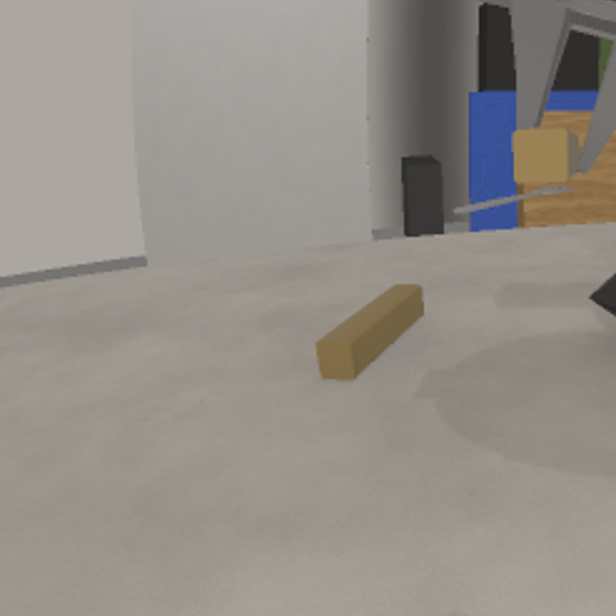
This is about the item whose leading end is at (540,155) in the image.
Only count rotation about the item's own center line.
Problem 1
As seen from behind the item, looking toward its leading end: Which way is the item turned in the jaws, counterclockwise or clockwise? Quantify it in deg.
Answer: clockwise, 16°

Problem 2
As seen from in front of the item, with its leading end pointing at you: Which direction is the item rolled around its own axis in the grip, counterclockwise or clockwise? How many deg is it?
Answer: counterclockwise, 16°

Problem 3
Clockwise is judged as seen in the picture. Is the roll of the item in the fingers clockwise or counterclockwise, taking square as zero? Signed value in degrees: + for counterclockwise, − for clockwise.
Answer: 16
